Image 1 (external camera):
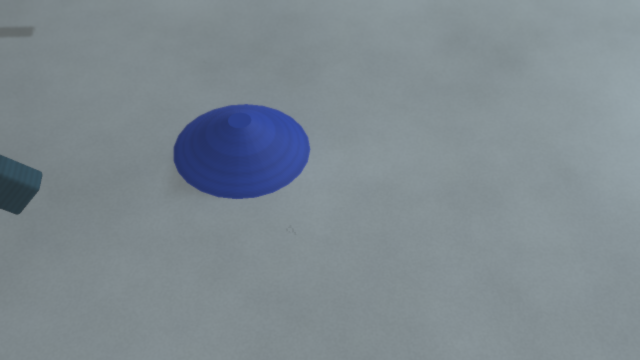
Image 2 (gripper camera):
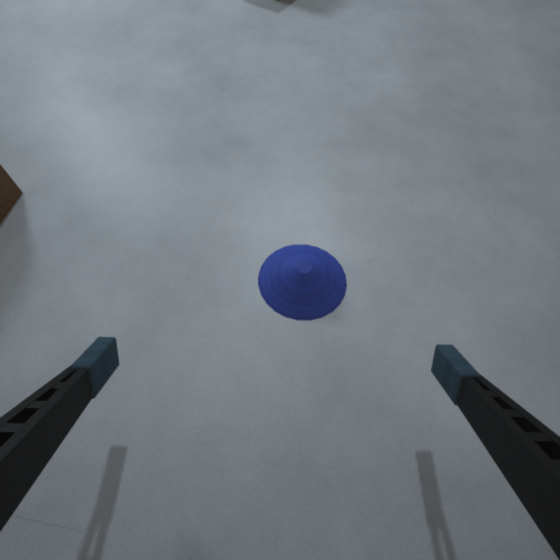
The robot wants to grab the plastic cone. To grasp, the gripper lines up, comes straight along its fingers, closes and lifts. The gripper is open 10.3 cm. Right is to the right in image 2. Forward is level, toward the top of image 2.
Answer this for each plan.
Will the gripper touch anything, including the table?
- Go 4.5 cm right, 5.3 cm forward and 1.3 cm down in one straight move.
No
